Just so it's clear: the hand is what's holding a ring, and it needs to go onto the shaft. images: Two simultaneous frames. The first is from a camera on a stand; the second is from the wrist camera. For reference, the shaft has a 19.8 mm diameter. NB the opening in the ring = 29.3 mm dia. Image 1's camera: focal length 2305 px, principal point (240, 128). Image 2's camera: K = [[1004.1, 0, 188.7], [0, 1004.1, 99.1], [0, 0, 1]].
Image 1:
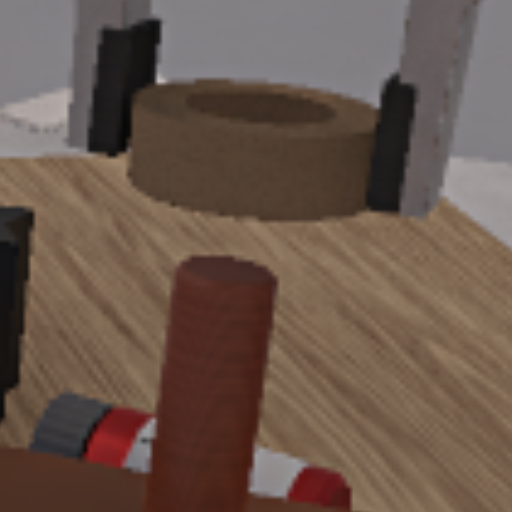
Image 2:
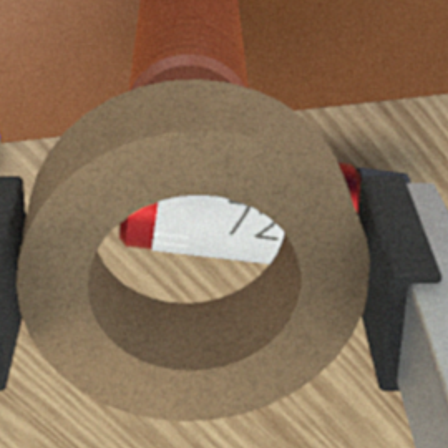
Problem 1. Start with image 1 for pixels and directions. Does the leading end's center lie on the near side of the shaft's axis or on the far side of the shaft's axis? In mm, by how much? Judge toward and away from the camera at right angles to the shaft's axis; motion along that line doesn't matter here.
11.5 mm to the far side
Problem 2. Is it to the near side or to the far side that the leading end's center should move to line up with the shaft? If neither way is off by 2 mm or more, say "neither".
Near side
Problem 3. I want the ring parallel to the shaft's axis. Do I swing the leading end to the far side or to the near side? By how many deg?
1 degree to the far side
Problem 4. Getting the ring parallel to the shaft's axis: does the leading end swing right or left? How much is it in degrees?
3 degrees left
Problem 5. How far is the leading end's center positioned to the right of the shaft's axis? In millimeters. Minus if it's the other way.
2.9
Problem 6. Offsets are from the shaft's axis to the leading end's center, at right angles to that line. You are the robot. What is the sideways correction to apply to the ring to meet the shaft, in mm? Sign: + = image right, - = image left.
-2.9 mm
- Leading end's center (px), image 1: (253, 187)
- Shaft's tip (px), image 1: (227, 269)
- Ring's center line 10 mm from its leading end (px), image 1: (258, 136)
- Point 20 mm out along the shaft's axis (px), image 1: (241, 165)
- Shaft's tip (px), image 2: (188, 115)
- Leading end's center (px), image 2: (189, 224)
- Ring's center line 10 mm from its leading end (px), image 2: (192, 262)
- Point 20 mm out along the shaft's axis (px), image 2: (188, 179)
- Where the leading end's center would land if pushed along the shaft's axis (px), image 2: (189, 179)
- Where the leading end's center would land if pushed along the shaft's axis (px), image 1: (244, 254)
